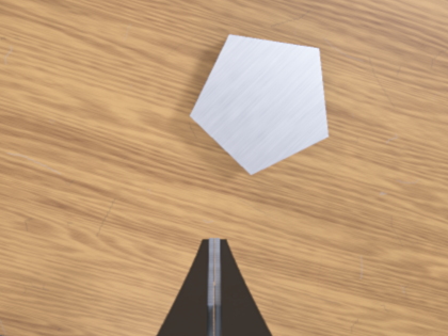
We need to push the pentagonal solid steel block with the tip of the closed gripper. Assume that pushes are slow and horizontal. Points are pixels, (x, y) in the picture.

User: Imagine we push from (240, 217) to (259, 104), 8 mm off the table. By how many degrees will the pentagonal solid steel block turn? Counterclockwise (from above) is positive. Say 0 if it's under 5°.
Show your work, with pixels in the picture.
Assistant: In the picture, it goes mostly up.
The center of mass is at (261, 101).
The push's line passes through the center of mass.
Pushing up, through the center of mass, slides it with almost no turn.
Answer: 0
